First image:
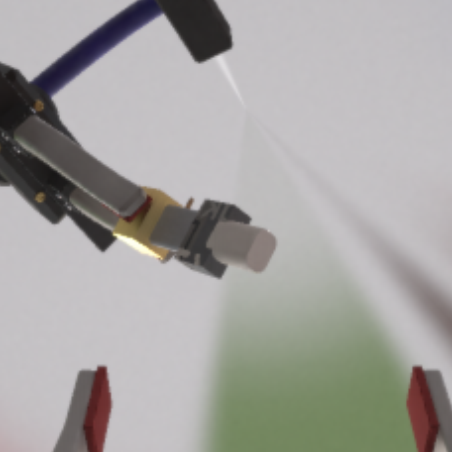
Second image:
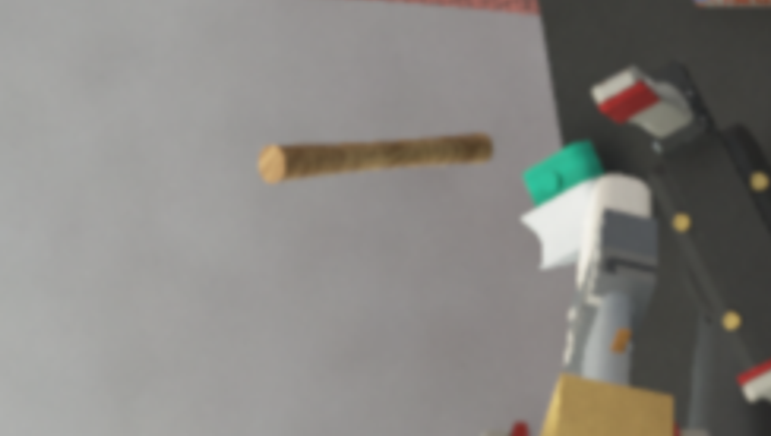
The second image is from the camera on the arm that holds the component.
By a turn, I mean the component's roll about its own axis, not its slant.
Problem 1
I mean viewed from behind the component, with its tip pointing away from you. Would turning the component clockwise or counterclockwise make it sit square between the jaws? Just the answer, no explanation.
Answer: counterclockwise
